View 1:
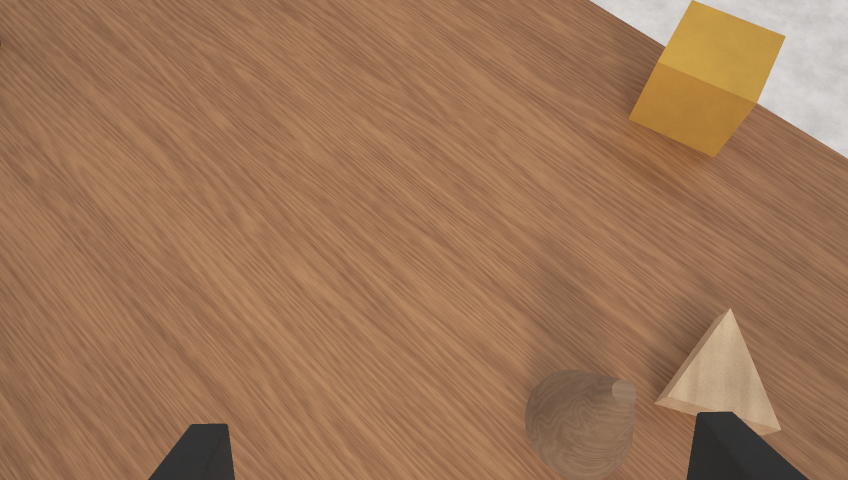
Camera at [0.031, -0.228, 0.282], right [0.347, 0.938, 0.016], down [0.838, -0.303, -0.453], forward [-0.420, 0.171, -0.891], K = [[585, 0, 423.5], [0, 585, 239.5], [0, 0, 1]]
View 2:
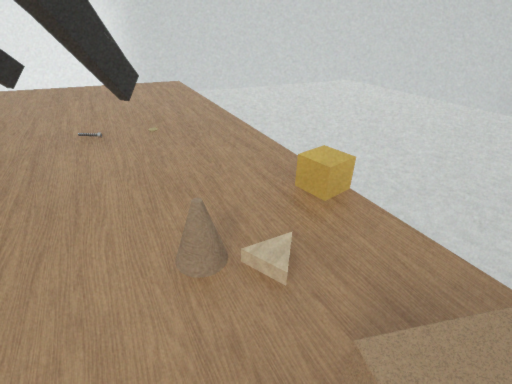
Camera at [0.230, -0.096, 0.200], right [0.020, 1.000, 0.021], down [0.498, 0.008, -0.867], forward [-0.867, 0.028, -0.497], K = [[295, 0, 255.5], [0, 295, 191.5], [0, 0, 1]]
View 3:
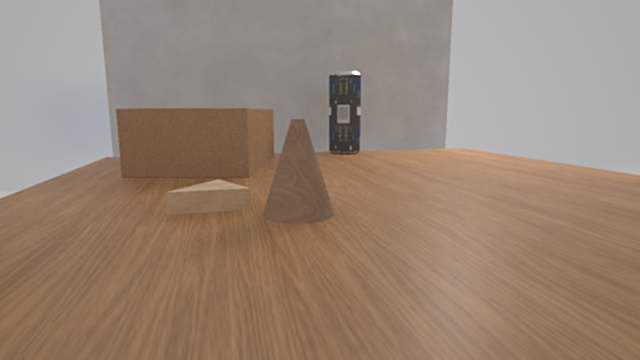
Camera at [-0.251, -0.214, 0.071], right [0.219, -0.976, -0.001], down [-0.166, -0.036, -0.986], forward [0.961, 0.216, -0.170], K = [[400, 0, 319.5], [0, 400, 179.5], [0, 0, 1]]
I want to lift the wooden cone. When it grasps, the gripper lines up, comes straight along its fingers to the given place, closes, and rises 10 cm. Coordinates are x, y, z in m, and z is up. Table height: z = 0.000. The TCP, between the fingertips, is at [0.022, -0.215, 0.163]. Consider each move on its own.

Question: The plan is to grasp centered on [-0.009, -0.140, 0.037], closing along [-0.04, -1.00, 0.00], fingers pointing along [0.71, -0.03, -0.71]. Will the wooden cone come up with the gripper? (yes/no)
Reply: no

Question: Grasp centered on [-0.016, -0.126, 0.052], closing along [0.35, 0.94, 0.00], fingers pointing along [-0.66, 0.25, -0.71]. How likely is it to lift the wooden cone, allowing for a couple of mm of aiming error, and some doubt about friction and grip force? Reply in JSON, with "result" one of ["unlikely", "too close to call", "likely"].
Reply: {"result": "unlikely"}

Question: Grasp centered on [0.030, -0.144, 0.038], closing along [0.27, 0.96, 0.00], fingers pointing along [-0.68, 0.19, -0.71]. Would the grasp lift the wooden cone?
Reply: No

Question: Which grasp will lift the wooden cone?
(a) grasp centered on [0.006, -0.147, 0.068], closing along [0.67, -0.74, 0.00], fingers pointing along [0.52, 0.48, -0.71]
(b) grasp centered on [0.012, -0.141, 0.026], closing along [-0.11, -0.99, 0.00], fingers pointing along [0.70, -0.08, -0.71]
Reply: (b)

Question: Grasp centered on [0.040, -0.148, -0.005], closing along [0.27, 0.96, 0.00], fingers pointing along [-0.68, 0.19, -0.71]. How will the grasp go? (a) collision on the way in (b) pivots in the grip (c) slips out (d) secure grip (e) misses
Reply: a
